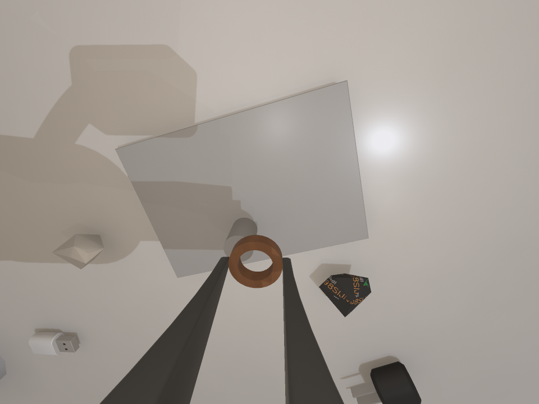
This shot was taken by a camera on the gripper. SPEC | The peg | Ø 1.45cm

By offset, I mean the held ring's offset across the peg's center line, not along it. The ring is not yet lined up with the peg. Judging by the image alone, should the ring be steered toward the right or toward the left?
Toward the left

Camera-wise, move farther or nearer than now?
Farther
